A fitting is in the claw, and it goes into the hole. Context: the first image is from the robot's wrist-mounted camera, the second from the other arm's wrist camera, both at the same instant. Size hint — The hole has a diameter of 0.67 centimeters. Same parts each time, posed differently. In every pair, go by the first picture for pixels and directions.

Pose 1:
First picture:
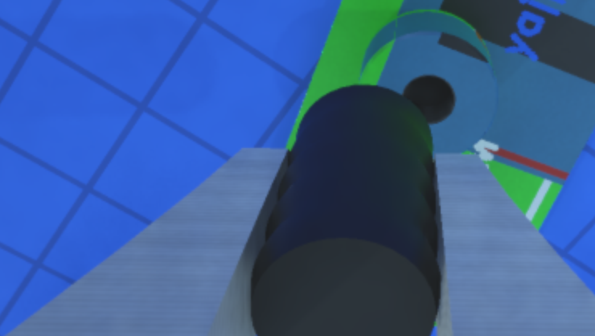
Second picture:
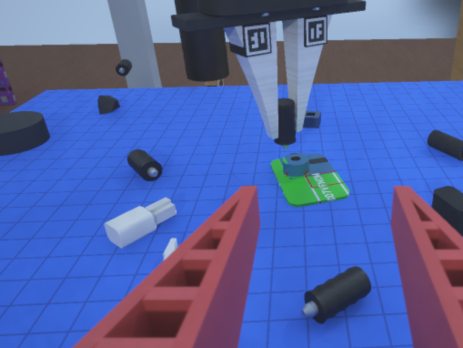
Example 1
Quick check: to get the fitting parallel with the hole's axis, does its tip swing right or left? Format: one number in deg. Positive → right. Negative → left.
0
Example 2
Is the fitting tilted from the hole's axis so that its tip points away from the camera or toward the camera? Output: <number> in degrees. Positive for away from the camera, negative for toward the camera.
-1

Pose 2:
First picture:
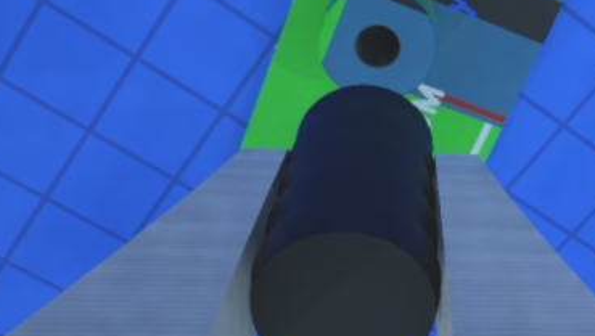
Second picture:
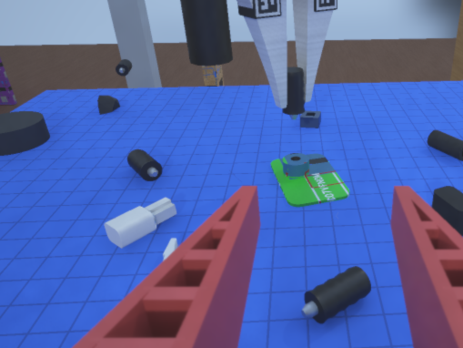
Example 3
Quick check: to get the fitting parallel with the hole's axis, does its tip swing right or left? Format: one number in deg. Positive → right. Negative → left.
0
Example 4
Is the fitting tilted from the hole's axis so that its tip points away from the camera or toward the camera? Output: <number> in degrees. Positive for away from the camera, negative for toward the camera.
0

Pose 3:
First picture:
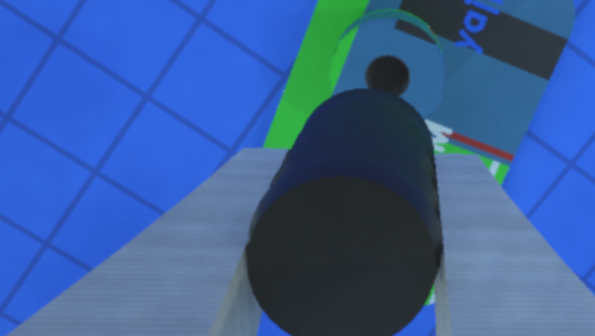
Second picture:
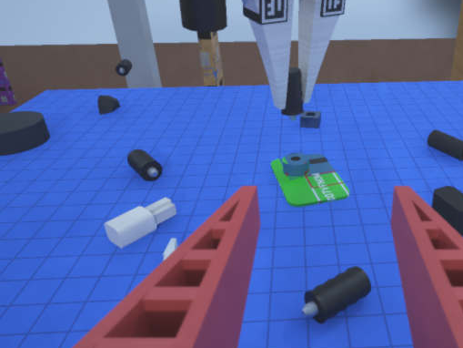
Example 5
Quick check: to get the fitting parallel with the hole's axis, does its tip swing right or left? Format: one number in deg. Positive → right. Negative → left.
-1
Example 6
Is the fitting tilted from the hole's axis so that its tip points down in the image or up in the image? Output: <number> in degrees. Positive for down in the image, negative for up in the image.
2

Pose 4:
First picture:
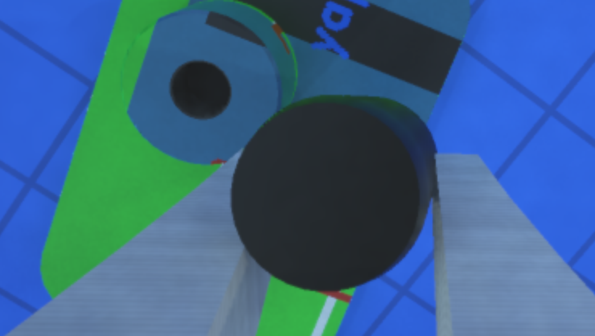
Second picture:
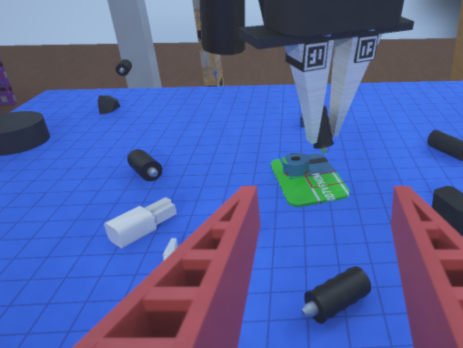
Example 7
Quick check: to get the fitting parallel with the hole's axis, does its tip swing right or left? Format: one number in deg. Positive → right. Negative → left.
-2
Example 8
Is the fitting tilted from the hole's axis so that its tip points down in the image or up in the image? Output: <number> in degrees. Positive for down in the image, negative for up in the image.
15
